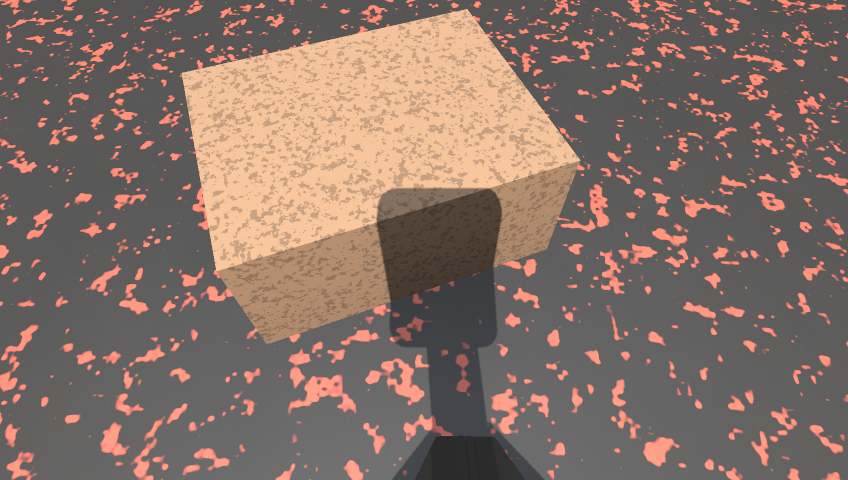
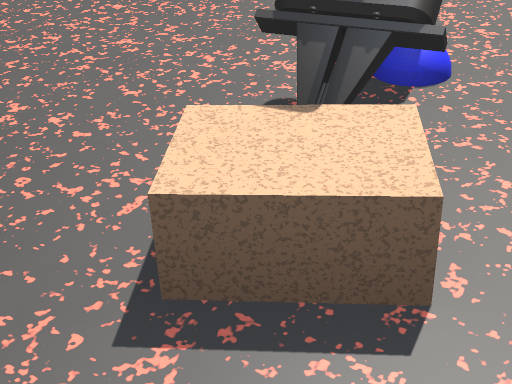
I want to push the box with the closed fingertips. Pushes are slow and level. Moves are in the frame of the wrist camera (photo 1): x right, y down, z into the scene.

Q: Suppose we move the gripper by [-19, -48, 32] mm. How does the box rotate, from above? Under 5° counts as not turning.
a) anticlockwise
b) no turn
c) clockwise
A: b

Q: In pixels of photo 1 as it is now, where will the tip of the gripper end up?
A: [396, 248]

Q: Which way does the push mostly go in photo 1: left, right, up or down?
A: up

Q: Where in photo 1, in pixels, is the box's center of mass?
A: [373, 165]
